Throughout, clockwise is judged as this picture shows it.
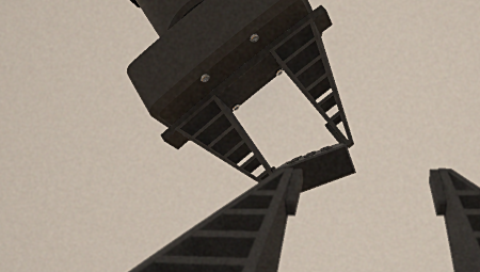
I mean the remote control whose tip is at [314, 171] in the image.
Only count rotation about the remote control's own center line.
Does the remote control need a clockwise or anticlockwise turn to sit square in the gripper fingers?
Anticlockwise
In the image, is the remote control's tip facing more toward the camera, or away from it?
Toward
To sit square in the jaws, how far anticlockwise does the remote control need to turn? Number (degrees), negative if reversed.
+19
